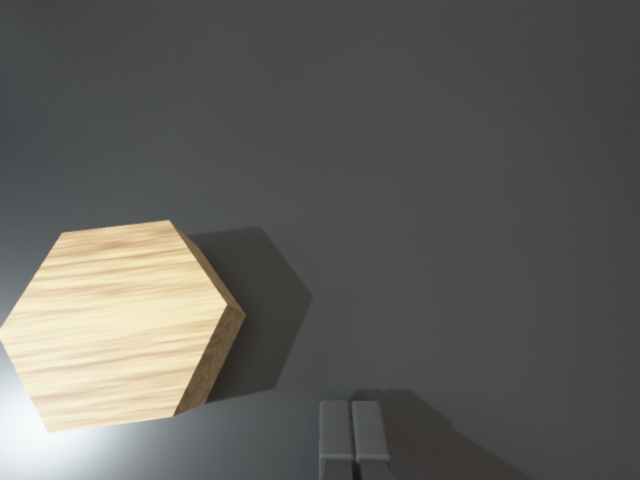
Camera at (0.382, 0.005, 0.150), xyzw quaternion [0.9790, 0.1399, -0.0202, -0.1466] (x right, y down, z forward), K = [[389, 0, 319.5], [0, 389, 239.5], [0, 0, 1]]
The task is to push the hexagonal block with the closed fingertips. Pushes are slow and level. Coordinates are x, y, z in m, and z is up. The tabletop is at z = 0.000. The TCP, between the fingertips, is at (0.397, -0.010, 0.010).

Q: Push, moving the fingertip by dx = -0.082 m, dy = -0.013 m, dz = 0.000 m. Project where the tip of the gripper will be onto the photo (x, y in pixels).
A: (104, 382)

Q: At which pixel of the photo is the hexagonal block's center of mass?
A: (137, 323)

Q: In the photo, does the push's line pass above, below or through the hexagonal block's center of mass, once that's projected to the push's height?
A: Below it

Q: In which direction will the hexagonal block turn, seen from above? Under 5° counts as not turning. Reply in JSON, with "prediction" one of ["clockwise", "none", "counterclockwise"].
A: {"prediction": "clockwise"}

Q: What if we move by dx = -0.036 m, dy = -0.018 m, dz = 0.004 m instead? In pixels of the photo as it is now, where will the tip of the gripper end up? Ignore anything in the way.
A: (225, 443)

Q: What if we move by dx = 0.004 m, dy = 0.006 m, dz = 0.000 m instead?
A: (365, 400)
